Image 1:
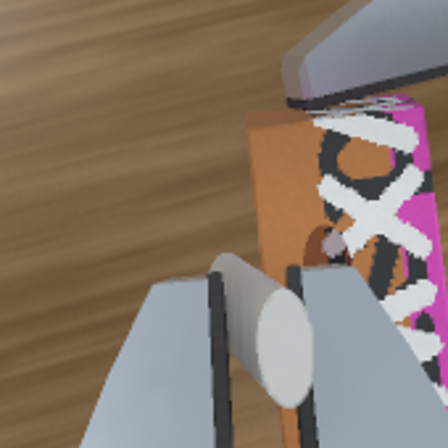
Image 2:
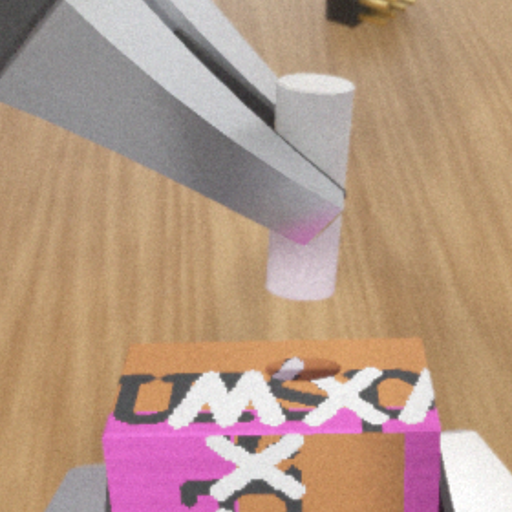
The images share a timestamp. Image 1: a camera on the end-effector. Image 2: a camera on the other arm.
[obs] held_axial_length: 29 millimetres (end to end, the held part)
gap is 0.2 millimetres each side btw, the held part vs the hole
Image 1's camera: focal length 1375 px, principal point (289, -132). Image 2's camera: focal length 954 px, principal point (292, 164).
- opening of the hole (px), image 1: (328, 271)
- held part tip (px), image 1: (228, 298)
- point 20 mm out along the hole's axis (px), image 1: (344, 322)
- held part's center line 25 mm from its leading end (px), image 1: (276, 339)
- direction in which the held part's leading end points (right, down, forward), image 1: [-0.19, 0.18, 0.97]
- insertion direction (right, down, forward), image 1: [-0.04, 0.07, 1.00]
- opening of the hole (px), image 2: (303, 369)
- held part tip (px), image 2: (300, 290)
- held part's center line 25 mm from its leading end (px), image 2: (313, 117)
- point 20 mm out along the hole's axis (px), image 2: (298, 217)
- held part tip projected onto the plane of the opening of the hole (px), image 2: (301, 323)
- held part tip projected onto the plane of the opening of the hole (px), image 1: (228, 286)

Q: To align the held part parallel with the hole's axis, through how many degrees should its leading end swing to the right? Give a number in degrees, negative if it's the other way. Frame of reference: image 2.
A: +5

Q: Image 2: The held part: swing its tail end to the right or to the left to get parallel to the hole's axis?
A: left

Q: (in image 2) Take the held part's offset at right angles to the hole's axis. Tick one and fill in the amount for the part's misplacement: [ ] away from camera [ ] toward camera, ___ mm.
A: Away from camera, 9.9 mm

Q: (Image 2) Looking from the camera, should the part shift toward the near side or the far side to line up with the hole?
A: Near side

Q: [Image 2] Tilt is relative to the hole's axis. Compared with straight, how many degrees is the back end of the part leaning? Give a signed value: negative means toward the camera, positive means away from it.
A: -9°

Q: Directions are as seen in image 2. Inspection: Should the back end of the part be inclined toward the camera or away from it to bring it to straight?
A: The back end should be inclined 9° away from the camera.
